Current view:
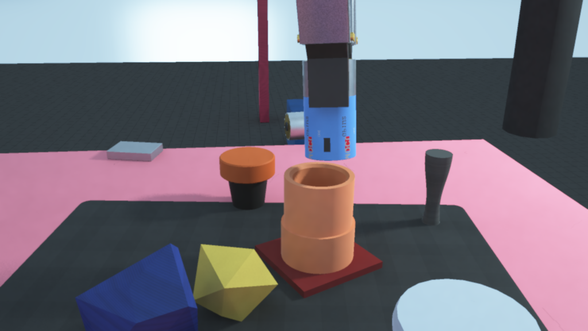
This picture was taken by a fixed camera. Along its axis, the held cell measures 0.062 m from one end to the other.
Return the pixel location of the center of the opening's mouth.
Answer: (319, 174)
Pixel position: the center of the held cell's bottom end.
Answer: (330, 155)
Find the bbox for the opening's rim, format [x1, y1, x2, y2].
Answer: [292, 164, 346, 185]
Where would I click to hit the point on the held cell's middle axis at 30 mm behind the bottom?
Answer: (329, 109)
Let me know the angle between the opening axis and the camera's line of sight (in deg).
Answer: 67°
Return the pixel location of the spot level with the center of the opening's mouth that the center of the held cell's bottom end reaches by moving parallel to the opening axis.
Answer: (329, 173)
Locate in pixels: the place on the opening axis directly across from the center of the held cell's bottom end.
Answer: (319, 157)
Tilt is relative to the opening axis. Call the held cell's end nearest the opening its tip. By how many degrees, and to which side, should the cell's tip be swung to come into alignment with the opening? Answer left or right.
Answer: 3 degrees, left
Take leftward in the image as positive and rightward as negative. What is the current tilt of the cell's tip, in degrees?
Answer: -3°
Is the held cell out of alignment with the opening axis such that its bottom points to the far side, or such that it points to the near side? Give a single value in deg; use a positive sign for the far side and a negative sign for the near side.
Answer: -9
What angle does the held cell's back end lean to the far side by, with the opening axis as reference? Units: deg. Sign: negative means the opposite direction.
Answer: 9
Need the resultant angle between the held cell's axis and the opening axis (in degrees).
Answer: 9°
